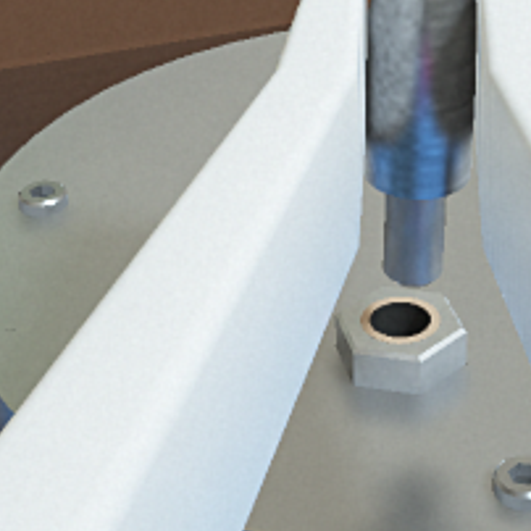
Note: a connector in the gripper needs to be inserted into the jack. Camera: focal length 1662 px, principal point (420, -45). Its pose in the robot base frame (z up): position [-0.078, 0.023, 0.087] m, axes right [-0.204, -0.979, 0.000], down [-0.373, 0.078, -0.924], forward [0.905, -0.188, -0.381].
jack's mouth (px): (400, 319)
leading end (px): (412, 276)
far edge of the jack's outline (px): (400, 302)
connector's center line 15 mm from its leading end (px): (418, 132)
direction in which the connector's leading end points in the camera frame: [-0.04, 0.92, 0.38]
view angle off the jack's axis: 55°
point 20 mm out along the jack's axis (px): (399, 136)
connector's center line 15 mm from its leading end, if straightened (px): (412, 132)
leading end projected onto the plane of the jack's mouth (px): (412, 348)
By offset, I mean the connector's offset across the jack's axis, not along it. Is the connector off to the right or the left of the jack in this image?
The right
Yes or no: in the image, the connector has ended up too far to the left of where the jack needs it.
No
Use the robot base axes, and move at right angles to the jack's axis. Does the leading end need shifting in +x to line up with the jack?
yes
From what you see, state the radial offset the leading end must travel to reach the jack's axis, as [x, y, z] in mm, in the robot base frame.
[4.8, 0.2, 0.0]
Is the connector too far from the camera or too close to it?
Too close to the camera, by 5 mm.
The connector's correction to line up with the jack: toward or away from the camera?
Away
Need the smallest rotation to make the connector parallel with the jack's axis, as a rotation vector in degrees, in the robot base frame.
[-2, 1, 0]
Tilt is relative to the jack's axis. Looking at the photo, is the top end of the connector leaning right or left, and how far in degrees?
Right, 2°
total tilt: 2°
